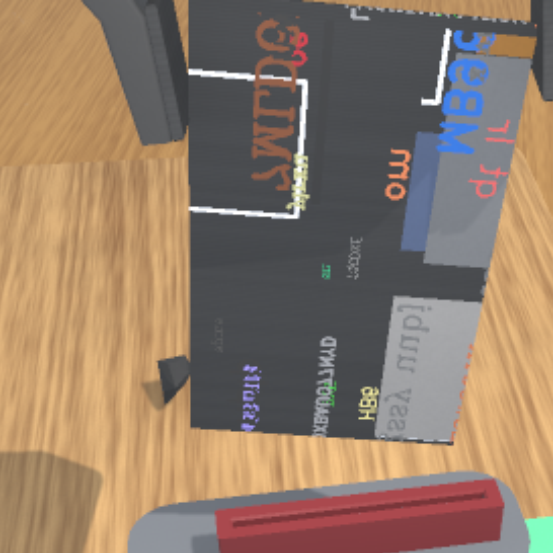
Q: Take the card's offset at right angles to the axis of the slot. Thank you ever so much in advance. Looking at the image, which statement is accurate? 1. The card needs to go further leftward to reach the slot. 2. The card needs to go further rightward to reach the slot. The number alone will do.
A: 2
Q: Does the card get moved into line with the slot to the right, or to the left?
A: right
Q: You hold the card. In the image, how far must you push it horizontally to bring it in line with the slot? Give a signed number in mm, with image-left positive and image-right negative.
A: -7.7 mm
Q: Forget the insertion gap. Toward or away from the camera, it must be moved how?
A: Toward the camera
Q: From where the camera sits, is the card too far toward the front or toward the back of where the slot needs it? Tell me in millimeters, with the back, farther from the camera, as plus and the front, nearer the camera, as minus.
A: +2.2 mm
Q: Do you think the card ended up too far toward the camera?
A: No
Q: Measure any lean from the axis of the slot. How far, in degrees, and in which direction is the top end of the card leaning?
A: 5° to the right
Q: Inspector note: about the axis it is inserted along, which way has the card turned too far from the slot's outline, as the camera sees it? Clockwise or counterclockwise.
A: clockwise
